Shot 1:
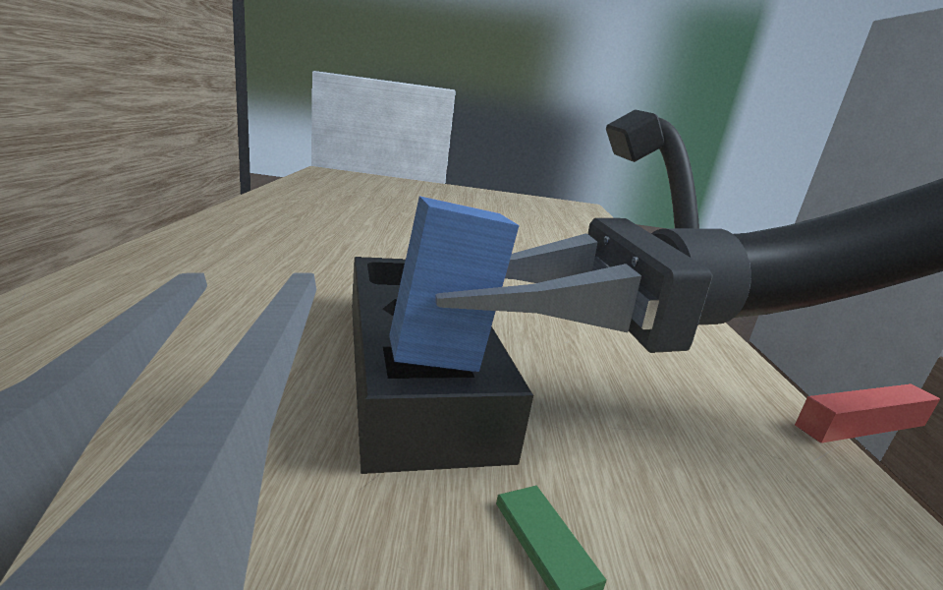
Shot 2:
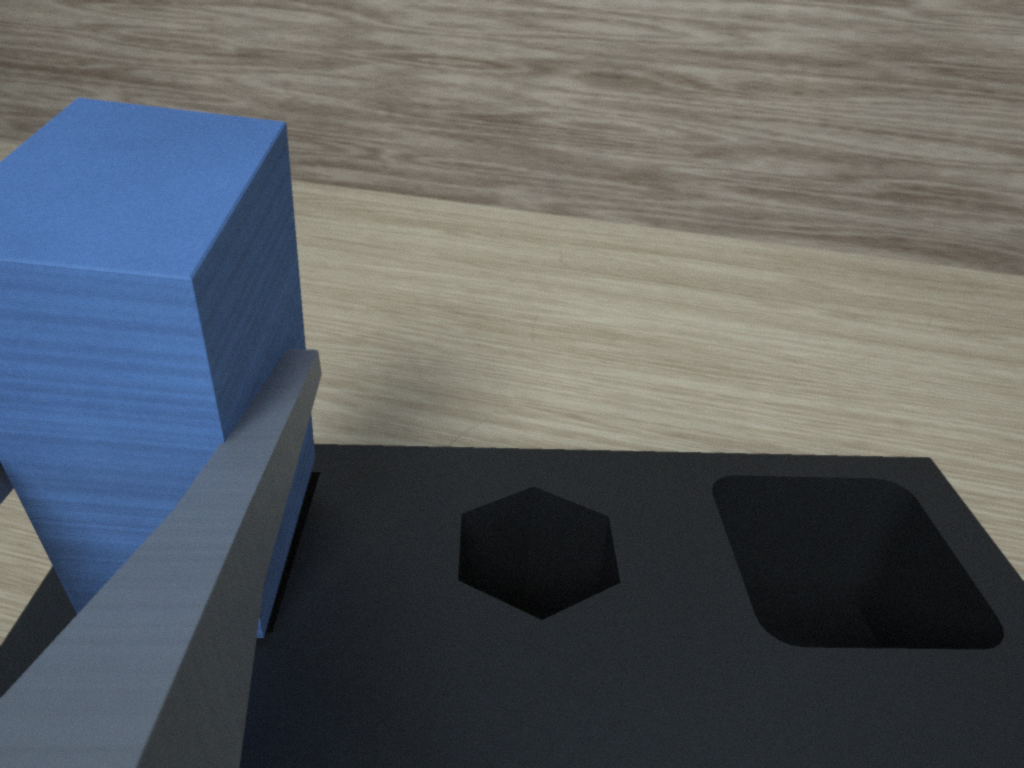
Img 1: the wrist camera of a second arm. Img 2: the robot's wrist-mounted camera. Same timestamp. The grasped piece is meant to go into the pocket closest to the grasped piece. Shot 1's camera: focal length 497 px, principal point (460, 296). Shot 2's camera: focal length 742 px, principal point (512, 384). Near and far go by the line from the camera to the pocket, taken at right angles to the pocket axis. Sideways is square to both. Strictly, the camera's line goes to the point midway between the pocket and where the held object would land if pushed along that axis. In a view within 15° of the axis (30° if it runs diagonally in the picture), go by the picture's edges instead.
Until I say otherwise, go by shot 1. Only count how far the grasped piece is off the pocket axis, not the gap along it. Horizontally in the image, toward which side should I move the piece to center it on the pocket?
The left.
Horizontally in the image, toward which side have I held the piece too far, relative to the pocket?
The right.
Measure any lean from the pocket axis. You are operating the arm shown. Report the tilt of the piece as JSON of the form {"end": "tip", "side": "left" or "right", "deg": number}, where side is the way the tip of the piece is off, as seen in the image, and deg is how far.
{"end": "tip", "side": "left", "deg": 6.4}
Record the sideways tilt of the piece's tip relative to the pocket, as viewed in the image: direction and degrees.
Left, 6.4°
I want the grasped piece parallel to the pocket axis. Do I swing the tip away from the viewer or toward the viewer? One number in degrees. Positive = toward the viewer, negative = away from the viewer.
-5.7
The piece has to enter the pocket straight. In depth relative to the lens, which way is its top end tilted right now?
Away from the lens
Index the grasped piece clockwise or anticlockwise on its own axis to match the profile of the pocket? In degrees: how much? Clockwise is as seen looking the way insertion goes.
anticlockwise, 1.1°
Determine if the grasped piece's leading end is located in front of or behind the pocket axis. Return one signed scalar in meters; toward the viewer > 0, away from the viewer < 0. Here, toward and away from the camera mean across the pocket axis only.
-0.0005
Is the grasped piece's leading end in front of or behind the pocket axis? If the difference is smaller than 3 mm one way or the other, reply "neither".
neither
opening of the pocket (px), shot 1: (427, 361)
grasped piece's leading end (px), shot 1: (432, 353)
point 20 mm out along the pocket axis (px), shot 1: (430, 330)
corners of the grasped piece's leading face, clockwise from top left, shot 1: (389, 336), (465, 346), (478, 372), (394, 361)
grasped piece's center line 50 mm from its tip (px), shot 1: (452, 270)
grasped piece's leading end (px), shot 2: (212, 532)
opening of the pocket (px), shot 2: (221, 541)
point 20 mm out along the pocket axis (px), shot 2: (204, 472)
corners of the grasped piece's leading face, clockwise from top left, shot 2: (171, 446), (315, 458), (263, 638), (82, 626)
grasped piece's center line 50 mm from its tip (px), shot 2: (169, 353)
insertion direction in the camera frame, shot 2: [-0.04, 0.83, 0.56]
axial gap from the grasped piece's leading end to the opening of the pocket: 0.0053 m
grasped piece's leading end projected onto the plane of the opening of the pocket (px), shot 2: (217, 549)
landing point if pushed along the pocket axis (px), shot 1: (431, 361)
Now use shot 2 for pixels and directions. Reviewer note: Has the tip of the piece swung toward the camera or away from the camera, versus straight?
The tip has swung 8.6° away from the camera.
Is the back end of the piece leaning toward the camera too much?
Yes
